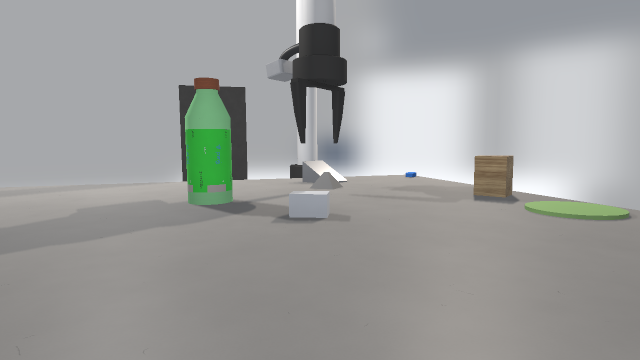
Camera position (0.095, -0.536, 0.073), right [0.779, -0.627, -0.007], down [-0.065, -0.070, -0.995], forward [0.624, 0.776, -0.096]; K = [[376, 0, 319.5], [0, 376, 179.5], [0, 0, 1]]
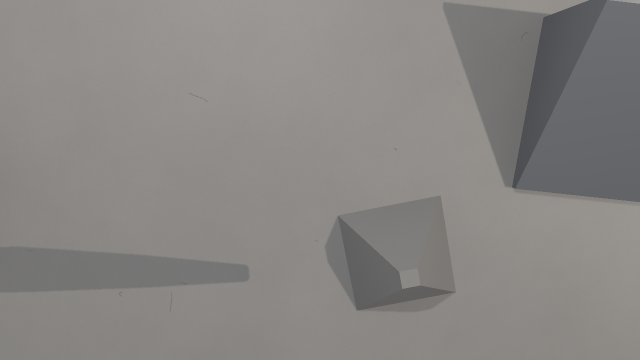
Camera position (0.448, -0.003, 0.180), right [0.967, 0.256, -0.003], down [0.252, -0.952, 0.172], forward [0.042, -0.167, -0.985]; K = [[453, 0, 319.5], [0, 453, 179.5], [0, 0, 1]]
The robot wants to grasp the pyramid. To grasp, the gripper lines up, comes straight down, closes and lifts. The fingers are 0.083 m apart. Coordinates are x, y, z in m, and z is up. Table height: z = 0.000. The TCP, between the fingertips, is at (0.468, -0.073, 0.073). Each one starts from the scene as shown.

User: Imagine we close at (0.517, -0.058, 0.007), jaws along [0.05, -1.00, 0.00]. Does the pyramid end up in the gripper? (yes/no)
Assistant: no

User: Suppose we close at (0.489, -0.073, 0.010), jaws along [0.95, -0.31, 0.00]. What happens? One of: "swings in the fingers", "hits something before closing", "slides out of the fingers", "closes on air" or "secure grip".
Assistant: slides out of the fingers

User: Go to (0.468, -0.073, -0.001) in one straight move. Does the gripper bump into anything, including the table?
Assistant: Yes.

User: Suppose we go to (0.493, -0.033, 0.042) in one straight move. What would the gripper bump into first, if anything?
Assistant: Nothing

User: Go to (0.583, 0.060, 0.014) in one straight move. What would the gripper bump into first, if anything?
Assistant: The steel wedge
